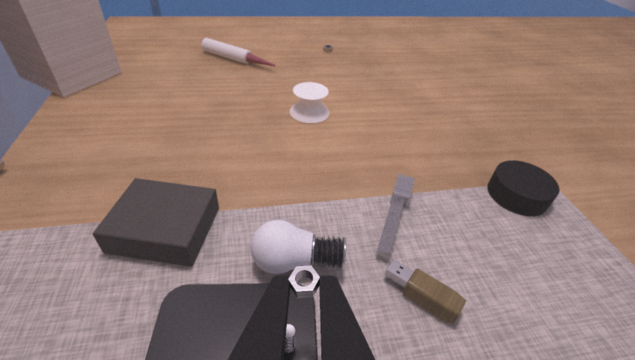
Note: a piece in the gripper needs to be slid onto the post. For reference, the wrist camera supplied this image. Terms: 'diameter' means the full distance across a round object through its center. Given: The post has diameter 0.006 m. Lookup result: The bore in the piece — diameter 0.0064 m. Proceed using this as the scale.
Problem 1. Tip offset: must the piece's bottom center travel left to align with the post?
yes
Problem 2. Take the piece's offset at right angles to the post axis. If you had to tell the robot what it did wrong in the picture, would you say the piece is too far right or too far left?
I'd say it's too far right.
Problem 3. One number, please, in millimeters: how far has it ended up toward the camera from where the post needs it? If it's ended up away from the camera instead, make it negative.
-3.1 mm
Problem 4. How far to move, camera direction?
3.1 mm toward the camera.
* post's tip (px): (288,330)
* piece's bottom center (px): (304,285)
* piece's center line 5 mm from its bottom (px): (304,278)
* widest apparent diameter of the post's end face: 14 px
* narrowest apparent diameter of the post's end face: 14 px
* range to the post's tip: 15.8 cm
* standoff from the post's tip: 0.0299 m
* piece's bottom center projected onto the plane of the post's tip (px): (302,323)
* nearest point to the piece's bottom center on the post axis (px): (289,292)
